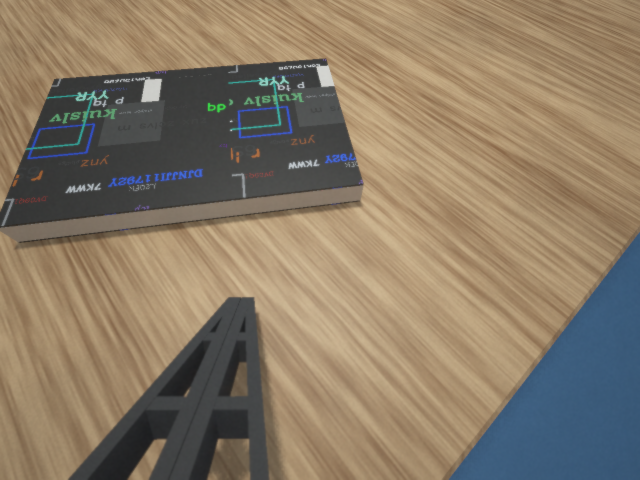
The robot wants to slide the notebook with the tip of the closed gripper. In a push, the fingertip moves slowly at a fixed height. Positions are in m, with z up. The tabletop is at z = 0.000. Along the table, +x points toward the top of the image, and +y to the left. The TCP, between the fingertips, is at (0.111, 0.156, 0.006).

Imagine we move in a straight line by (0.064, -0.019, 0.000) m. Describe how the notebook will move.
It slides, and turns counterclockwise by about 15° (seen from above).
